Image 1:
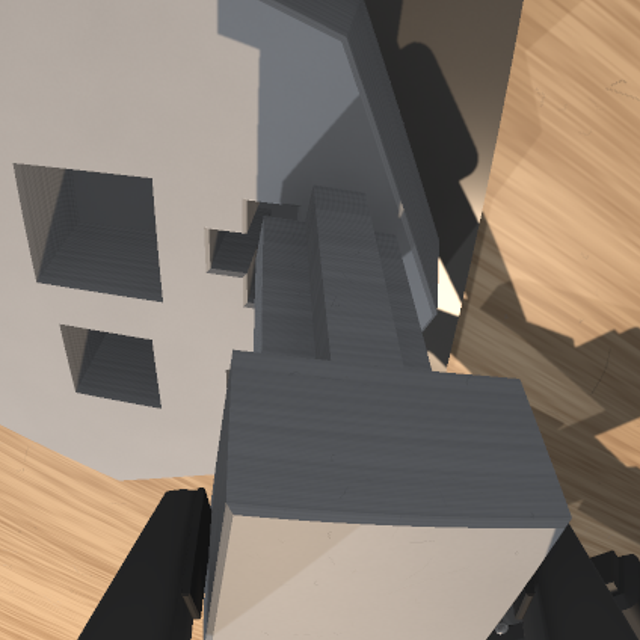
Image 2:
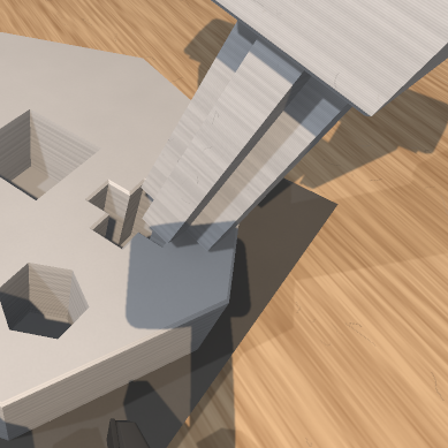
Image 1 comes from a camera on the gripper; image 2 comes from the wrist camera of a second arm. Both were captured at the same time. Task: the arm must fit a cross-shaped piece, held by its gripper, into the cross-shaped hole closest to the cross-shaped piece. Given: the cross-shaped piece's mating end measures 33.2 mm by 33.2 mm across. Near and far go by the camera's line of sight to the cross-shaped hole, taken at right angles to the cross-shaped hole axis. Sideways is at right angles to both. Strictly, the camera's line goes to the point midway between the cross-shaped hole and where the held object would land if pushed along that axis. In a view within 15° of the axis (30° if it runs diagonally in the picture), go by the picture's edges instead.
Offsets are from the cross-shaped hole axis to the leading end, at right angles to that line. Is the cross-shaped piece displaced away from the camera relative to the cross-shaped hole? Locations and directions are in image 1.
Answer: No
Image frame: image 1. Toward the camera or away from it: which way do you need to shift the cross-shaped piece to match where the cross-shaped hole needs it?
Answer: Away
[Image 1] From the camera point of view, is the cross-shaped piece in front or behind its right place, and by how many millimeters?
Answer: In front, 12 mm
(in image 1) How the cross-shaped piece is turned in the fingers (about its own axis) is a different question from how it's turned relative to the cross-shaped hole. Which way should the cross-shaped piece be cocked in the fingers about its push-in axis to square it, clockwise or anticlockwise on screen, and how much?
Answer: anticlockwise, 13°
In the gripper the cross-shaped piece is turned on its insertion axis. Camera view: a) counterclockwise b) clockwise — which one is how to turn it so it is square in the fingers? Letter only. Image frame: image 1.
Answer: a
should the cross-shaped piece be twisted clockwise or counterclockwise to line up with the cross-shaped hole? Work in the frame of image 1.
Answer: counterclockwise
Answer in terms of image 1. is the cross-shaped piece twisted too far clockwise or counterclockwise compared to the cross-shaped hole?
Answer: clockwise
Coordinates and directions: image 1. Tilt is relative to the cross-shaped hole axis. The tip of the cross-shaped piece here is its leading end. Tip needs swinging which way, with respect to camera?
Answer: Toward the camera.
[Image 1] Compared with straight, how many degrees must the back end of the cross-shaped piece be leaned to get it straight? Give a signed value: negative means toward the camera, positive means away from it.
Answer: +6°
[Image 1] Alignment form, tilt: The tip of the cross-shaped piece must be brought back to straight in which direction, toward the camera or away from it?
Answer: The tip must be brought back 6° toward the camera.
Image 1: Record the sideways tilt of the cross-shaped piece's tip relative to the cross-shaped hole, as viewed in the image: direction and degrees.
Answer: Left, 10°
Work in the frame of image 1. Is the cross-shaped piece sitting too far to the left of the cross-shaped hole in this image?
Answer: No
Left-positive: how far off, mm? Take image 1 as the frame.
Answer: -13 mm
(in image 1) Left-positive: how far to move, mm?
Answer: 13 mm
